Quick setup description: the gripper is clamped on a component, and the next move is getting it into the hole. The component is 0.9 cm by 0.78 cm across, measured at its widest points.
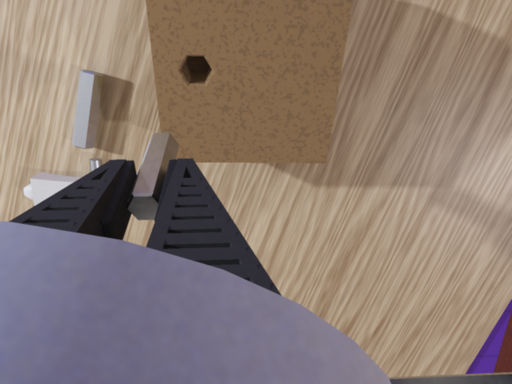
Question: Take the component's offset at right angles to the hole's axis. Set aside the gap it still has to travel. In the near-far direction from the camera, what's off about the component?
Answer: It's too far from the camera.
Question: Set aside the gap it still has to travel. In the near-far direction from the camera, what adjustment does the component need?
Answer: Move it nearer the camera.
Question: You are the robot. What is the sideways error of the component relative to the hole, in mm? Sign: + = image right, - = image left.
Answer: -4 mm
